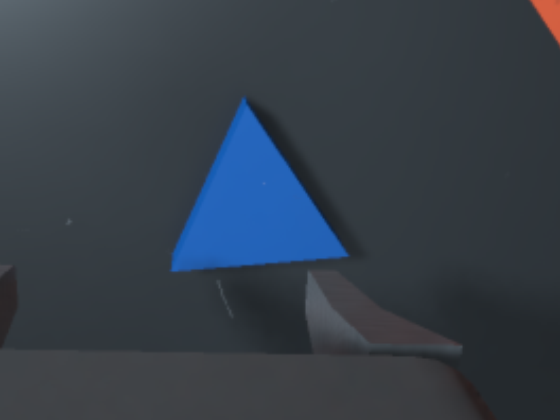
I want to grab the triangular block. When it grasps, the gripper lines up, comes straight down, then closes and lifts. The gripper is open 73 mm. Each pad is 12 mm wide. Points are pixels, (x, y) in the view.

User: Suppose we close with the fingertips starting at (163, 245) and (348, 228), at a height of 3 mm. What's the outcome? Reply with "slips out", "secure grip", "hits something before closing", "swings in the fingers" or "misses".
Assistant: secure grip
